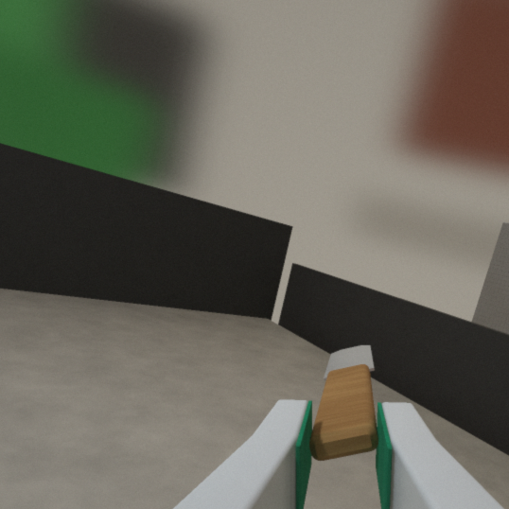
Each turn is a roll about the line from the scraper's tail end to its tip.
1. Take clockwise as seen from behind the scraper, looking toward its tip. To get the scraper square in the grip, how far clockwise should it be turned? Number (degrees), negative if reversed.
+14
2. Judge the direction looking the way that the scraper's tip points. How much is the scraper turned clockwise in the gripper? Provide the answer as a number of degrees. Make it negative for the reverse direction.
-14
